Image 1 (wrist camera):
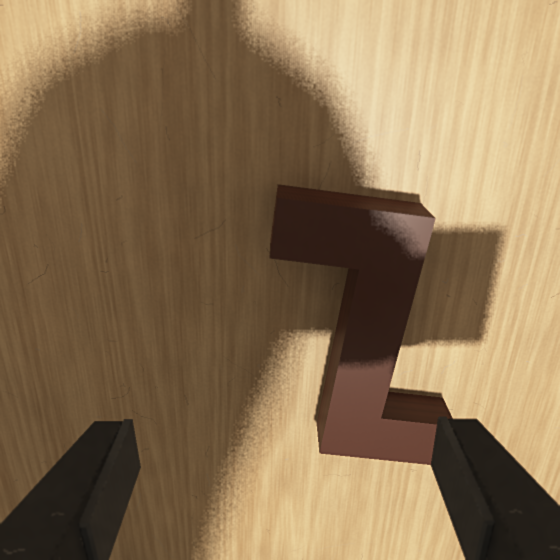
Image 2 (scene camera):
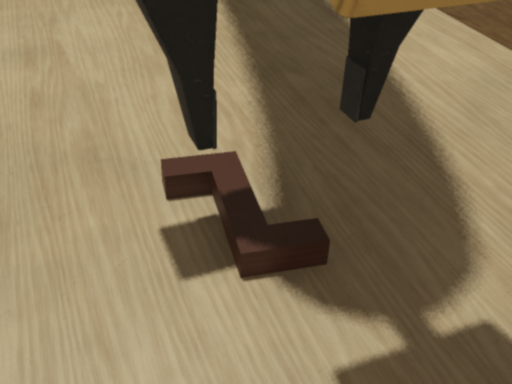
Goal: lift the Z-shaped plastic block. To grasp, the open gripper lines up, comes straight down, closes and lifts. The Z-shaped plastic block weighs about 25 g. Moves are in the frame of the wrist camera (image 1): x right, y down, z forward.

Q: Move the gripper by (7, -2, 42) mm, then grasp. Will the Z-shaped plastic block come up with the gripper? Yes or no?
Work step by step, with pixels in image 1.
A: Open fingertips: (199, 393) and (415, 391)
Their height above the table: 3 mm
Way in: a finger hits the Z-shaped plastic block at (423, 422).
Answer: No
